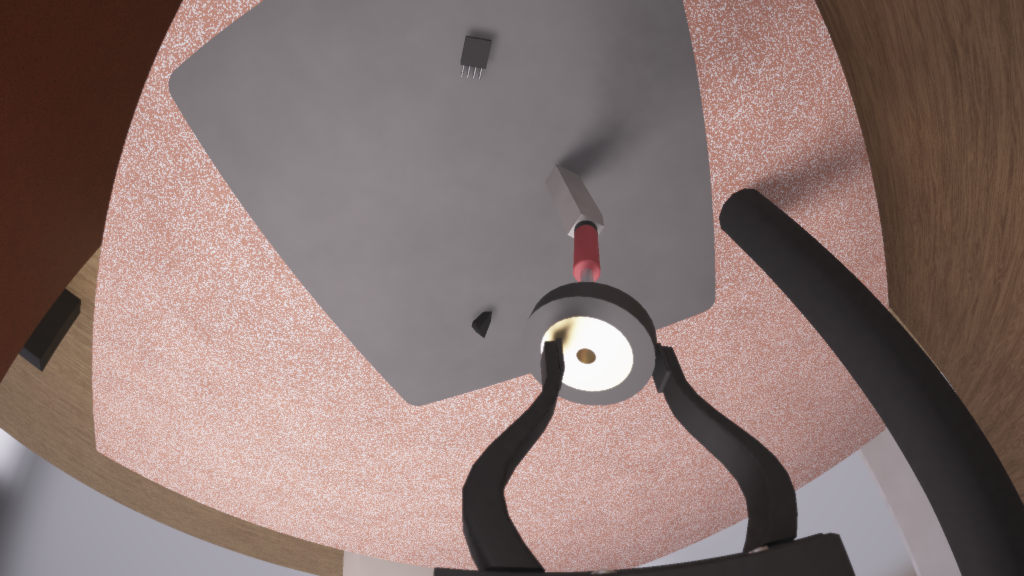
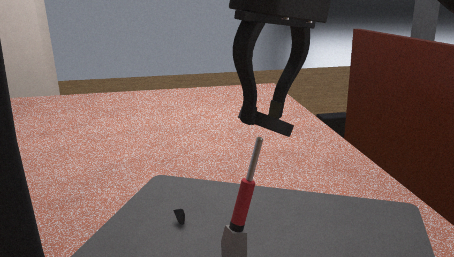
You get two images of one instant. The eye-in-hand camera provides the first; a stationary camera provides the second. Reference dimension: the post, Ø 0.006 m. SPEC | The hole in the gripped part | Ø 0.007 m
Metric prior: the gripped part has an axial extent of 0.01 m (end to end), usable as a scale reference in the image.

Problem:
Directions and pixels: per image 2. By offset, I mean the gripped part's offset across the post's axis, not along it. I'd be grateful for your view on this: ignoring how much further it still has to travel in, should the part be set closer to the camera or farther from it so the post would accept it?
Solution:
farther

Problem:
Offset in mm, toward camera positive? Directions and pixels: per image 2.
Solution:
1.8 mm

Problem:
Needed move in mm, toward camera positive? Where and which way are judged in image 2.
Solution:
-1.8 mm

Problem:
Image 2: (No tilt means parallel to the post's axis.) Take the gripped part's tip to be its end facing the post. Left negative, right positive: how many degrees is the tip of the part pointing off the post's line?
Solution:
-5.9°

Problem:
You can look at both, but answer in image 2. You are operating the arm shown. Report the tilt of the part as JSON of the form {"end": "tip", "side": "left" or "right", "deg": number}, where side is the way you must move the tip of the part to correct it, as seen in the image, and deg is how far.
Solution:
{"end": "tip", "side": "right", "deg": 5.9}

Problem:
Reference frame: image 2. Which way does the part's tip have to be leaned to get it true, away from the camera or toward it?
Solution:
Away
